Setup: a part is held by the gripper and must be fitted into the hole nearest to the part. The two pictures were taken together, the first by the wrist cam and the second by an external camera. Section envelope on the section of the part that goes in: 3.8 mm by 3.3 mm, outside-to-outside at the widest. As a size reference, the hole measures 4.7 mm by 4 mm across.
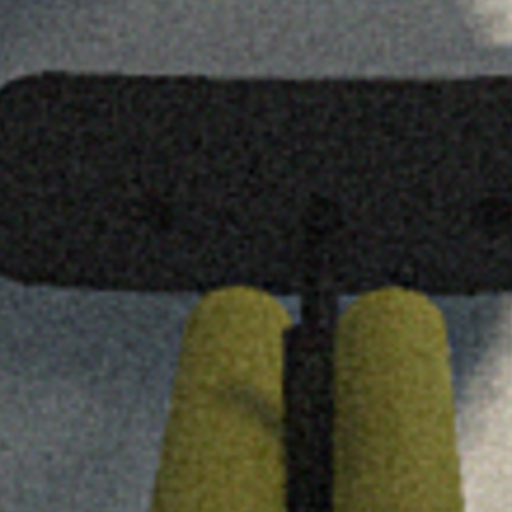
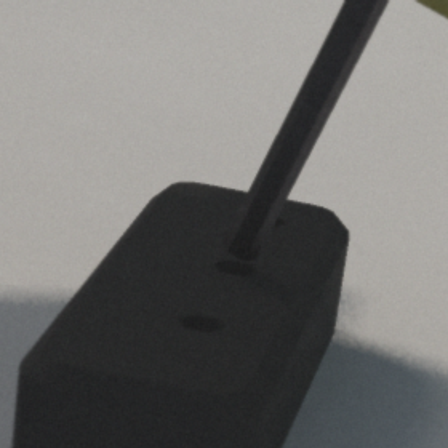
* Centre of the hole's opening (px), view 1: (323, 218)
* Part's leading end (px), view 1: (323, 221)
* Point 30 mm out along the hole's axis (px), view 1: (319, 275)
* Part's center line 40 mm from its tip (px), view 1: (314, 454)
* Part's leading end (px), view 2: (238, 252)
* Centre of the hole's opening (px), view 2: (236, 268)
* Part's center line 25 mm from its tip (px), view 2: (351, 30)
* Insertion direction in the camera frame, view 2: [-0.14, 0.88, 0.46]
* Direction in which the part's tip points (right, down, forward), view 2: [-0.44, 0.76, 0.47]
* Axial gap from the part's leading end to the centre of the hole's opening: 2 mm
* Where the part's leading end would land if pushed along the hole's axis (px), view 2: (236, 268)
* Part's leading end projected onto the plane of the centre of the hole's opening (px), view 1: (323, 218)
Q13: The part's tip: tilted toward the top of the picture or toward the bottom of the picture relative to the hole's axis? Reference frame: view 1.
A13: Up
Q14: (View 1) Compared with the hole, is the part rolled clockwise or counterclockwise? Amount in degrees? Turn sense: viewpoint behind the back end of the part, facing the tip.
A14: Unclear from this view: somewhere between 22° clockwise and 6° counterclockwise. I'd look again from closer, or from another side.
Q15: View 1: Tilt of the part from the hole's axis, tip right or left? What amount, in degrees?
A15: 0°
